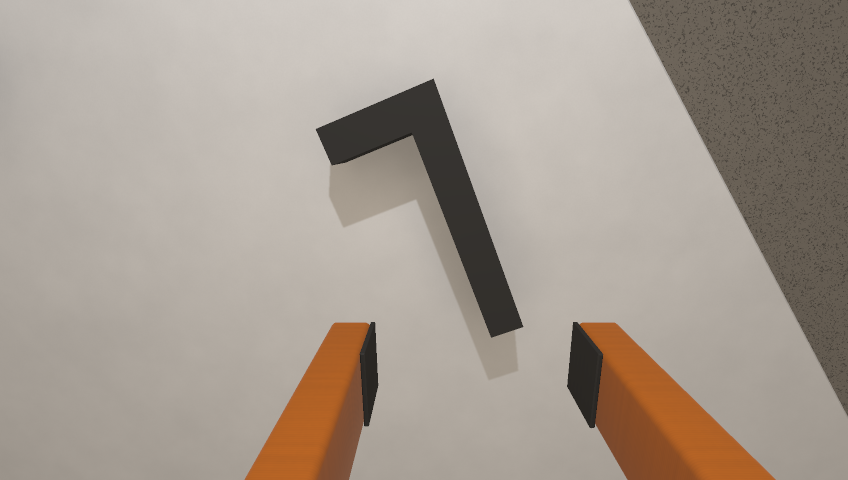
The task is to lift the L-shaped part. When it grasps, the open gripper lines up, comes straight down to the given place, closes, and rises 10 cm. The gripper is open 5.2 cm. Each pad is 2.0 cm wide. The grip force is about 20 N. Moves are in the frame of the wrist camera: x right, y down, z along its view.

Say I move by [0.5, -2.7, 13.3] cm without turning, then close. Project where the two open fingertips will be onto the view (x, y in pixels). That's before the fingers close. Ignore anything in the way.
[411, 247] and [493, 246]

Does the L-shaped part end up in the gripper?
No
